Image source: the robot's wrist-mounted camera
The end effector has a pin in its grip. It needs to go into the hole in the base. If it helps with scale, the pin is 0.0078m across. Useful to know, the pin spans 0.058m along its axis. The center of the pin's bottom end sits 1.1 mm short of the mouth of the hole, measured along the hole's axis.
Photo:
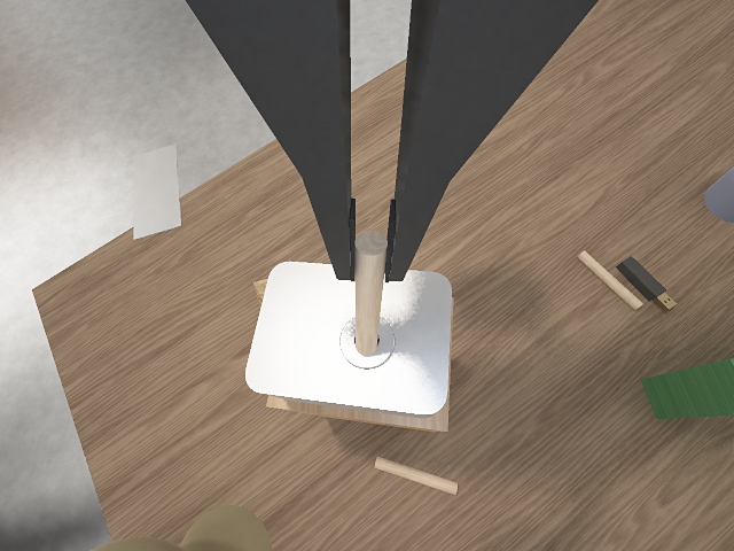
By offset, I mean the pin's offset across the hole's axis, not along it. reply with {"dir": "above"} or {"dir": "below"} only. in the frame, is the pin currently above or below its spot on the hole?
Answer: {"dir": "below"}
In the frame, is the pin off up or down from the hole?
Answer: down
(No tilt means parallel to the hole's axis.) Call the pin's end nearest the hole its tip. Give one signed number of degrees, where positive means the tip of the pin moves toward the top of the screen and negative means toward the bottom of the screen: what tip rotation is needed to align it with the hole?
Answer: 12.3
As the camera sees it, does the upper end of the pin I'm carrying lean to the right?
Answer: Yes
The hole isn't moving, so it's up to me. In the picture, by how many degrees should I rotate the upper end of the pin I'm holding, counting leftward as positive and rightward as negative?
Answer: 7.7°
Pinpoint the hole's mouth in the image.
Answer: [366, 340]
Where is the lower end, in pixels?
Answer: [366, 345]
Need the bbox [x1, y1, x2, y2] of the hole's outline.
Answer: [354, 327, 379, 352]
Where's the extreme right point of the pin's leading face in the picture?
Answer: [376, 346]
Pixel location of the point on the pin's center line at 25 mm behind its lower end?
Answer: [367, 312]
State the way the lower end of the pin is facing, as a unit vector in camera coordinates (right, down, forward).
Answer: [-0.02, 0.58, 0.82]
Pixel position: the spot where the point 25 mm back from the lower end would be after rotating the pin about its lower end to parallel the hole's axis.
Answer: [356, 328]
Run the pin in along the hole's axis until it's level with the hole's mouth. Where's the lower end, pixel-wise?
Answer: [366, 346]
